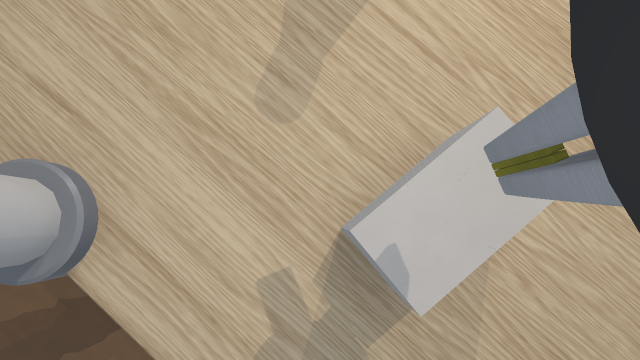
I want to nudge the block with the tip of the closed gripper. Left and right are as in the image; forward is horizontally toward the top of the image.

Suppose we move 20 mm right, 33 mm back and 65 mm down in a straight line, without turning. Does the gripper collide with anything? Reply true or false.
false
